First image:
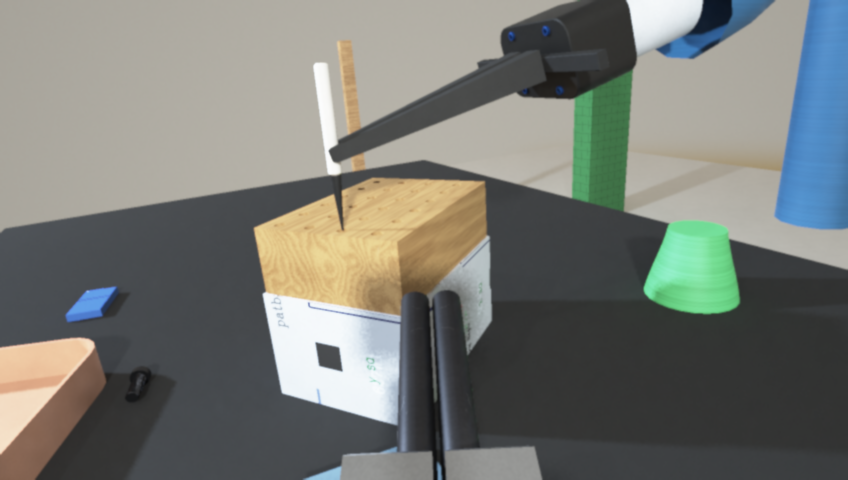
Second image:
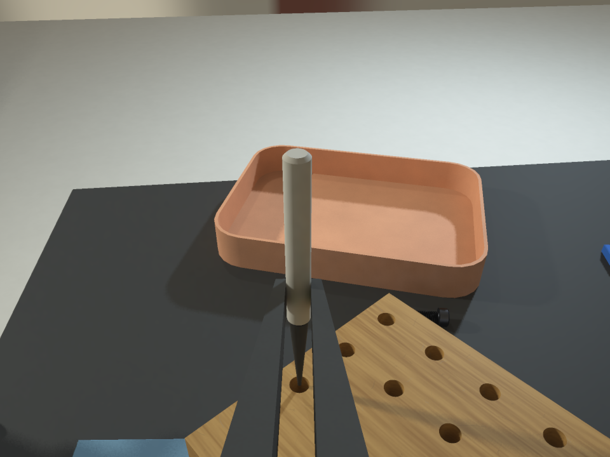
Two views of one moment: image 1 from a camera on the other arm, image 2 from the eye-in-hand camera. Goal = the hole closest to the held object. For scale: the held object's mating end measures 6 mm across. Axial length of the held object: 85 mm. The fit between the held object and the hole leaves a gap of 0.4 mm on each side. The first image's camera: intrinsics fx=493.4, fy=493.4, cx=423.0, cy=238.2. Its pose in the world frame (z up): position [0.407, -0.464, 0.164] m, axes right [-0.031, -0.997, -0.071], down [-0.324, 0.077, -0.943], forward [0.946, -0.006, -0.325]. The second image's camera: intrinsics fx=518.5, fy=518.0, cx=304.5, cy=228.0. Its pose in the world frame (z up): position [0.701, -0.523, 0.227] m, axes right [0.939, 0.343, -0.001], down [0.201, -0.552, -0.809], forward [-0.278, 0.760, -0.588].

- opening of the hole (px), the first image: [342, 230]
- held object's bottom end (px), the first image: [342, 230]
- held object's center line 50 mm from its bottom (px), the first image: [330, 136]
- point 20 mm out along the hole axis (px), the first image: [337, 194]
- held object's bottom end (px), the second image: [299, 384]
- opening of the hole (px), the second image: [299, 384]
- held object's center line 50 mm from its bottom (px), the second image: [298, 268]
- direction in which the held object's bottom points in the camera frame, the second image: [0.00, 0.81, 0.59]
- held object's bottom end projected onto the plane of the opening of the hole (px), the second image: [299, 384]
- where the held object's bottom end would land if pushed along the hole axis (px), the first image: [342, 230]
